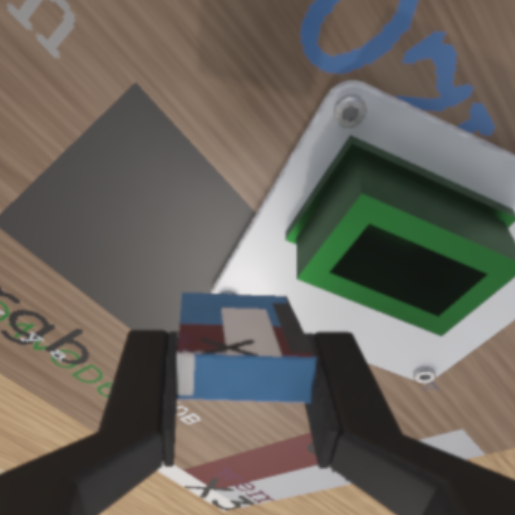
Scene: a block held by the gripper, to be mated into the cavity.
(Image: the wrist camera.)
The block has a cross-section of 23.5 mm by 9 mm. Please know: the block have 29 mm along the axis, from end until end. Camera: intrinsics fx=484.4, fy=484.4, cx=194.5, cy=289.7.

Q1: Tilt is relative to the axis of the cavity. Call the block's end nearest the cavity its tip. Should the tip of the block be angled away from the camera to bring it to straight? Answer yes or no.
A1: no
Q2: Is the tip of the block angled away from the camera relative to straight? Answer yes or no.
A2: yes
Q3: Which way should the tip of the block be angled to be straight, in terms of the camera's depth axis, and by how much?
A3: Toward the camera, 22°
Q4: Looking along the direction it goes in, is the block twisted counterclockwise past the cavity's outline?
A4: Yes.
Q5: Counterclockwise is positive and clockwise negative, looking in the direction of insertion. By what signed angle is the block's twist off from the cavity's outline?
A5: +21°
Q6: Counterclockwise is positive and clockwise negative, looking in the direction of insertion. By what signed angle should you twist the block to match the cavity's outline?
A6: -21°
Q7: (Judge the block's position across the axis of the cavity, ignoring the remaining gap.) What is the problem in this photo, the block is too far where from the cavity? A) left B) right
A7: A
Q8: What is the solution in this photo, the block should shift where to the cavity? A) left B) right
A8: B
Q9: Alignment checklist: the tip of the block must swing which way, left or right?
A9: right
